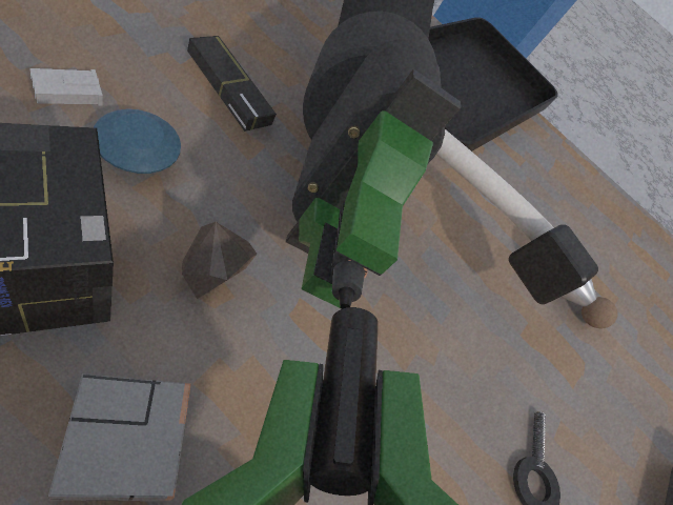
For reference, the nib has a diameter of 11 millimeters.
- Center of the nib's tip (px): [345, 307]
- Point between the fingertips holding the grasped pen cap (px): [348, 385]
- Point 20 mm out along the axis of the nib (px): [339, 359]
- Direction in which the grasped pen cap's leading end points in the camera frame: [0.10, -0.67, 0.74]
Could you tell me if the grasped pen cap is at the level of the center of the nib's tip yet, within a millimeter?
No
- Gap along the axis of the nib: 6.7 mm
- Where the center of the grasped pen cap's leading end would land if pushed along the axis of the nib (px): [356, 306]
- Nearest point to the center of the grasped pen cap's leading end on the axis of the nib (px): [343, 323]
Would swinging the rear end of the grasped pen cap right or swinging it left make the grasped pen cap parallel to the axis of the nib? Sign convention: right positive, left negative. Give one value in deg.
0
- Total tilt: 0°
